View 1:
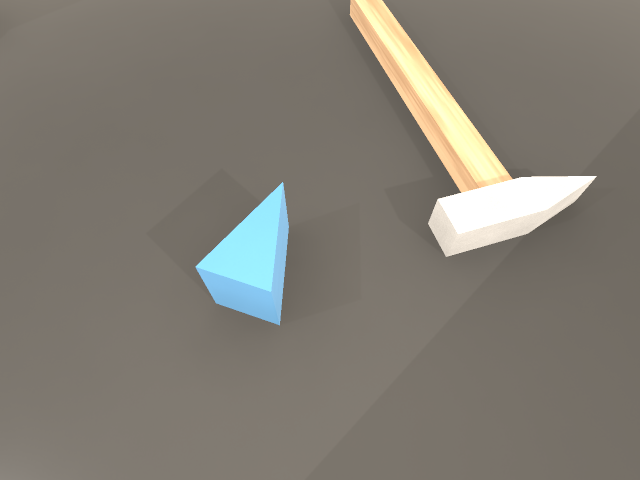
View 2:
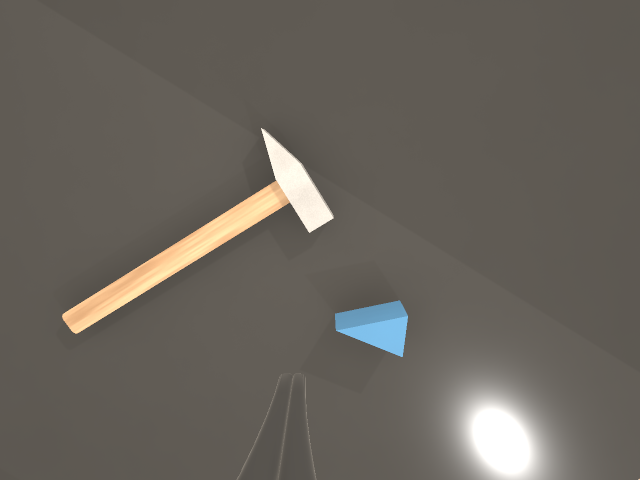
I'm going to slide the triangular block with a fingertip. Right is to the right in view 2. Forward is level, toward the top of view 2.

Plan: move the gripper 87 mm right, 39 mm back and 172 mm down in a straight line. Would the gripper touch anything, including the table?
No
